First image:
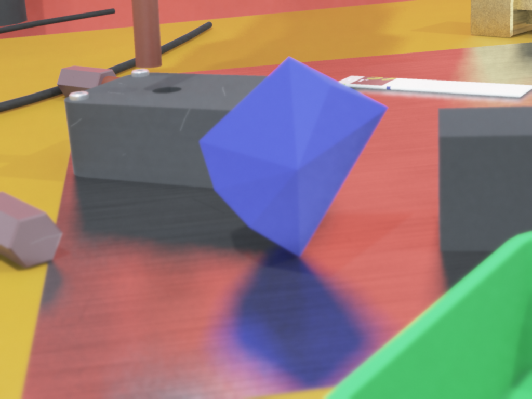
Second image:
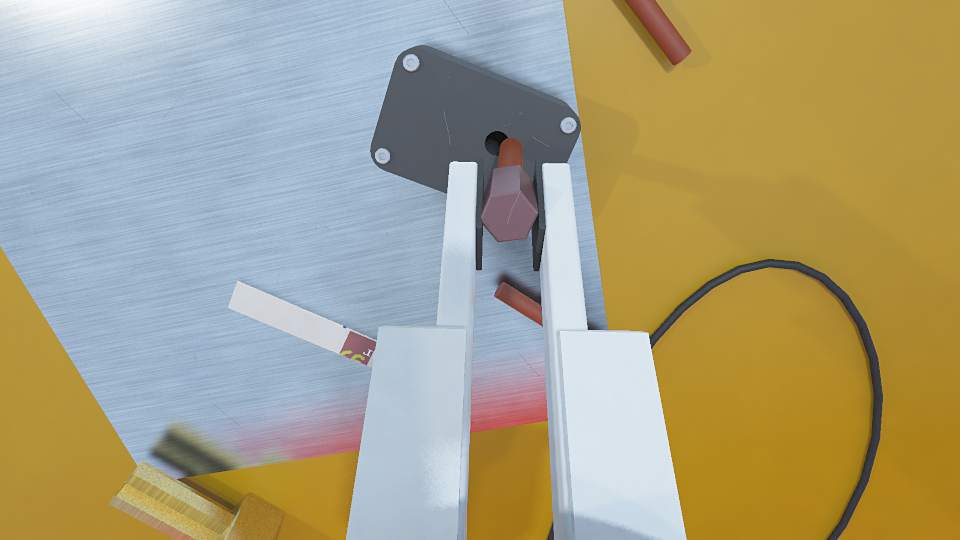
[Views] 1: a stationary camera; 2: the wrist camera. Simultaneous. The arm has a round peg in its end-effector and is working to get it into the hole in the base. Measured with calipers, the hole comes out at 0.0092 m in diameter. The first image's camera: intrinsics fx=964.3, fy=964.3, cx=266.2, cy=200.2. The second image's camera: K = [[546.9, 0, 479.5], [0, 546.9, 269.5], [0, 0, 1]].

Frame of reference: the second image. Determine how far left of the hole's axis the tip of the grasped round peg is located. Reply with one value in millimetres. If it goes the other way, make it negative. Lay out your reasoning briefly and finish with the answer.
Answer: Leading end at [510, 149], hole at [497, 143]
Gap along the axis ≈ 7.8 mm
Pushed straight in, it lands at [510, 144]
Its miss has a component of 13.3 px right
Scale that way ≈ 2.68 px/mm
Offset = 13.3 / 2.68 = 5.0 mm
So: -5.0

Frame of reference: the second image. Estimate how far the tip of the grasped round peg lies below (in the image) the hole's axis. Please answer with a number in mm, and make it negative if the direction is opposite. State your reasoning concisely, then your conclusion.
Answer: Leading end at [510, 149], hole at [497, 143]
Gap along the axis ≈ 7.8 mm
Pushed straight in, it lands at [510, 144]
Its miss has a component of 0.9 px down in the image
Scale that way ≈ 2.69 px/mm
Offset = 0.9 / 2.69 = 0.3 mm
So: 0.3

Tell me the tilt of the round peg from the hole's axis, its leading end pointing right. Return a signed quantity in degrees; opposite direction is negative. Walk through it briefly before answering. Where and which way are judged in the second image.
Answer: Leading end at [510, 149]
50 mm back along its center line: [509, 188]
If it were straight, that would be at [516, 188]
The difference has a component of 7.1 px left
At about 3.61 px/mm, that's 7.1 / 3.61 = 2.0 mm
Its rear end leans asin(2.0 / 50) = 2° that way, so its leading end points right
So: 2
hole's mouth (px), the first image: [166, 90]
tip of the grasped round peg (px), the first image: [148, 65]
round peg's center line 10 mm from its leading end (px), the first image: [146, 33]
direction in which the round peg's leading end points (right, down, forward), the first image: [0.02, 0.95, 0.32]
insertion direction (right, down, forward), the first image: [0.06, 0.95, 0.32]
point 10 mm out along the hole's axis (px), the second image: [497, 149]
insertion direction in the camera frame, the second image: [0.02, -0.42, 0.91]
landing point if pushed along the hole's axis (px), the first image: [151, 90]

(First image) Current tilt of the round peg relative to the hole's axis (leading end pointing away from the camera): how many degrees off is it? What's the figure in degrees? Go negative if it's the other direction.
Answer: 0
